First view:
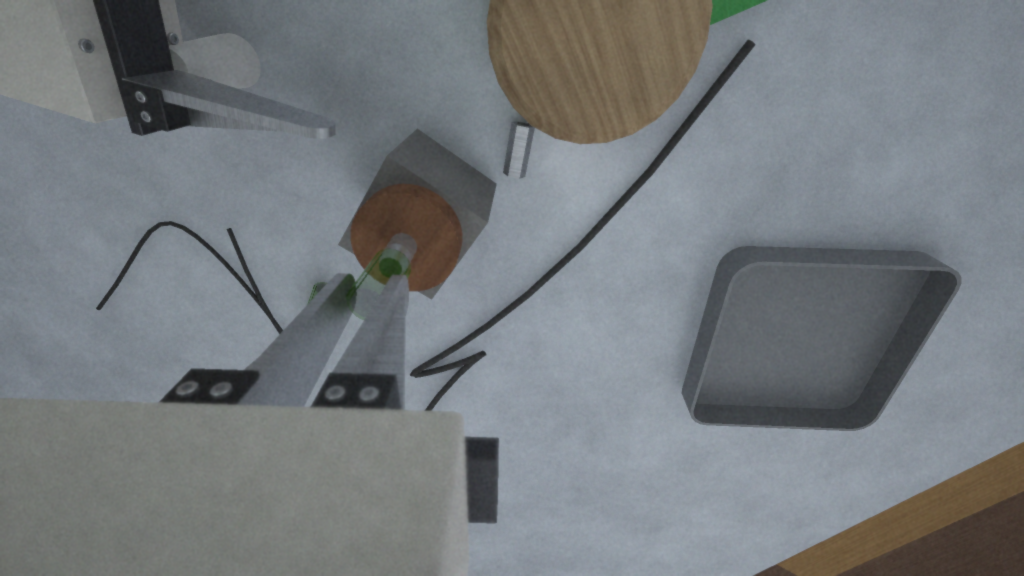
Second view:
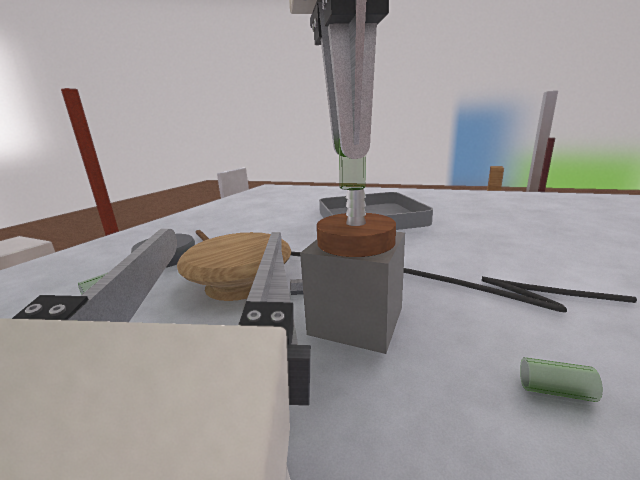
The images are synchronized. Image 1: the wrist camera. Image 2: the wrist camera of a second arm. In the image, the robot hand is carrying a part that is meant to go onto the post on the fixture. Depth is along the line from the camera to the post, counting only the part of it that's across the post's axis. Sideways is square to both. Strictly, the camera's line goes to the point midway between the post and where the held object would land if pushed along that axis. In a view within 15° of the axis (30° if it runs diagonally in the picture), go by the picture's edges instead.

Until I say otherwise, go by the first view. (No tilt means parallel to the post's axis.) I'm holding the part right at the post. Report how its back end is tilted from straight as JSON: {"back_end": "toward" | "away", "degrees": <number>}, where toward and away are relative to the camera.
{"back_end": "away", "degrees": 2}
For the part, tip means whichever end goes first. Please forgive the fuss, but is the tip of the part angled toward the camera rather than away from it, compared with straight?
Yes
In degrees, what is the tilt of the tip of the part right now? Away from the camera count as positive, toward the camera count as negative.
-2°
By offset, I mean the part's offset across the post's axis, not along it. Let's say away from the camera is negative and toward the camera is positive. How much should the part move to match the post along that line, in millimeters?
-2.2 mm
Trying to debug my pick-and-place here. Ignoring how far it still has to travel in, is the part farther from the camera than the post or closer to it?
Closer
